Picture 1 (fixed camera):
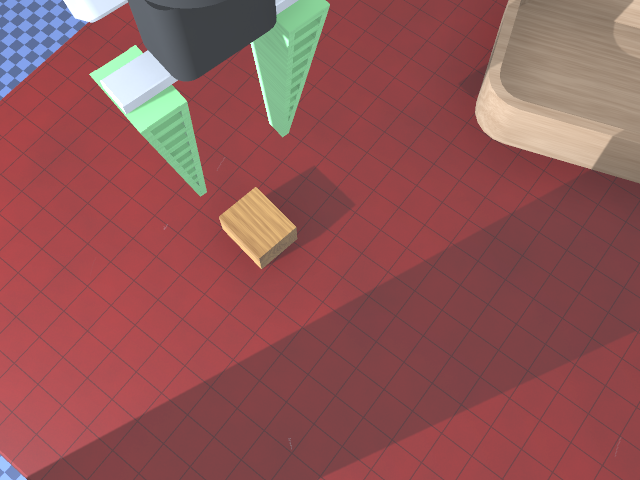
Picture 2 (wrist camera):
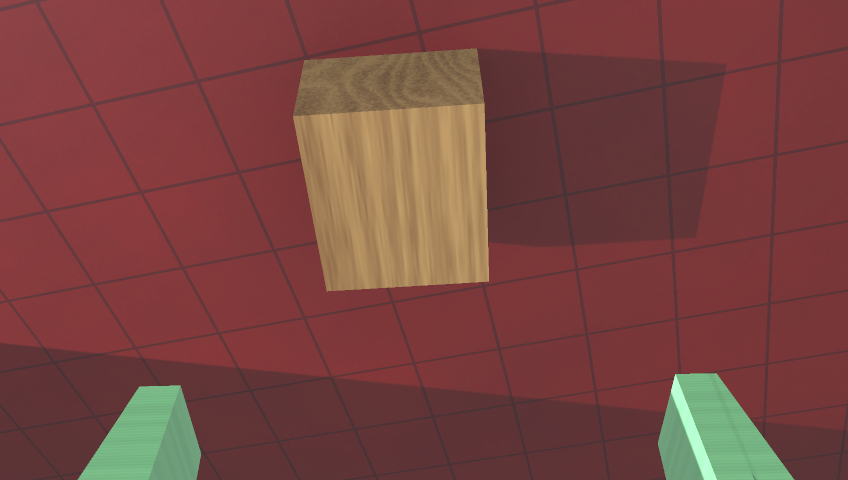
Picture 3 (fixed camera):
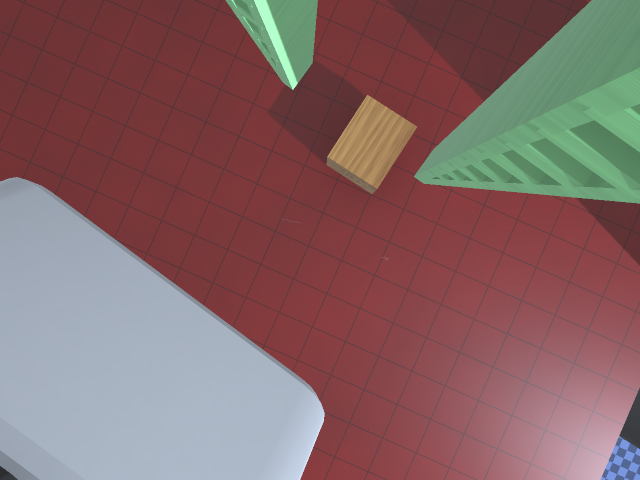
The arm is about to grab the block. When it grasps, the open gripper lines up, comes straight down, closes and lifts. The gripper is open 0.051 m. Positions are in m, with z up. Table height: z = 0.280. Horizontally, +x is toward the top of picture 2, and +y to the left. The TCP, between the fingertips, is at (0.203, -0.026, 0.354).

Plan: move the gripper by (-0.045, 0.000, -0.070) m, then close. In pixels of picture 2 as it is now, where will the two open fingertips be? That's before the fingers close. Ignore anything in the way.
(296, 287) and (544, 281)

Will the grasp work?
No

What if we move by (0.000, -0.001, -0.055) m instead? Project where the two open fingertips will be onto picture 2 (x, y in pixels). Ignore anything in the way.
(266, 142) and (590, 134)
